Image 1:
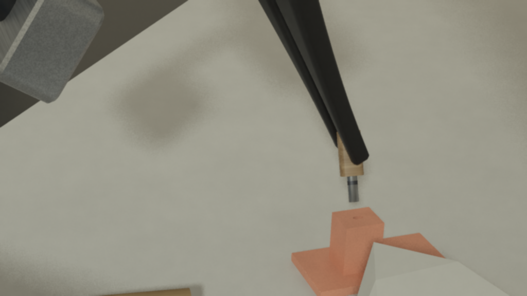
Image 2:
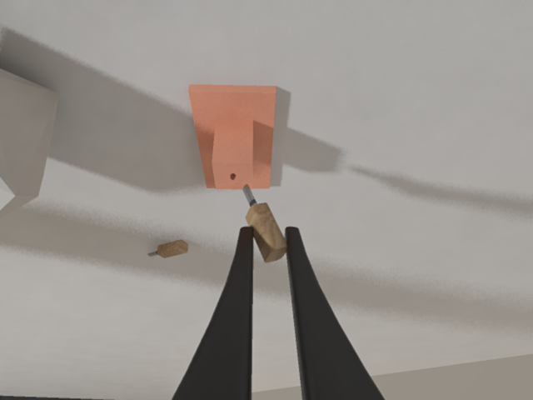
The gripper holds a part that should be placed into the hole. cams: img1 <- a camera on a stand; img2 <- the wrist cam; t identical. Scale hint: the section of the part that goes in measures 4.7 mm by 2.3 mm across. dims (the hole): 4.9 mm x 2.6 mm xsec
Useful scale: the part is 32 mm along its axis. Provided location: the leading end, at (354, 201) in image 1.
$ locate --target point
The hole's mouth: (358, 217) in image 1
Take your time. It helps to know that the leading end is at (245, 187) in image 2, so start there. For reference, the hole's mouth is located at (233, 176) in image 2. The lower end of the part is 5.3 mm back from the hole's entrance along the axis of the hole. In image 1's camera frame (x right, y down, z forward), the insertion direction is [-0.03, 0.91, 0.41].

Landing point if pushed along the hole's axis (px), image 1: (353, 212)
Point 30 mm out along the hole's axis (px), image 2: (229, 241)
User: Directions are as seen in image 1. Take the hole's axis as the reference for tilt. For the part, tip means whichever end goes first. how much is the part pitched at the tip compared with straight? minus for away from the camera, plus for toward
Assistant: +20°
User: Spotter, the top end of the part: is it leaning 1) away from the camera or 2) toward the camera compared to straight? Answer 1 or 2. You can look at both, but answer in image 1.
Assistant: 1
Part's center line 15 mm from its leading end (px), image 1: (351, 168)
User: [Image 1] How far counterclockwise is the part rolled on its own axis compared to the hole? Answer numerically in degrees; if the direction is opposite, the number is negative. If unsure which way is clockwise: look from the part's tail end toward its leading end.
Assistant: -17
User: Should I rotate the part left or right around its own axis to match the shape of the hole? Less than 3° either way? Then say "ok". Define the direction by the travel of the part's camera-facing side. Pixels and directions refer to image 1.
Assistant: Right
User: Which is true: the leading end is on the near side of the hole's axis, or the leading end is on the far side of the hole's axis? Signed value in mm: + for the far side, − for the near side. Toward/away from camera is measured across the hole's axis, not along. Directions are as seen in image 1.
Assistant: 5
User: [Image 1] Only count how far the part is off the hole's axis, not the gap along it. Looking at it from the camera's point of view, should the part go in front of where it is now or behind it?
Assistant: front
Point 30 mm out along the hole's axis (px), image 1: (363, 156)
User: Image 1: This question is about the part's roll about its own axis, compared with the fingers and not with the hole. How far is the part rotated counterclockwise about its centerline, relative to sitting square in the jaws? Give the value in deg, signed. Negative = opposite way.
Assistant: -17
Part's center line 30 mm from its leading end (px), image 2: (274, 250)
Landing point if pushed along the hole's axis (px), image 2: (245, 177)
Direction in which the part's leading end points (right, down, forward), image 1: [0.08, 1.00, 0.05]
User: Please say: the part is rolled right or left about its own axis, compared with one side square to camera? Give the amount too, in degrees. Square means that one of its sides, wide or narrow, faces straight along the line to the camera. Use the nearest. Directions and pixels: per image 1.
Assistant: Hard to tell from this view: probably between 23° left and 22° right. I'd look again from closer, or from another side.
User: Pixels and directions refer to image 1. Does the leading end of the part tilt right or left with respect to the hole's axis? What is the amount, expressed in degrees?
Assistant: Right, 9°
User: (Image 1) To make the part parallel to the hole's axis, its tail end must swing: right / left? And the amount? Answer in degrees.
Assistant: Right, 9°
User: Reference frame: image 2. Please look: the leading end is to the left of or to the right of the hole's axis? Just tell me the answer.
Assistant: Right
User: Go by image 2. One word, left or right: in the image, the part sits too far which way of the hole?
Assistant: right
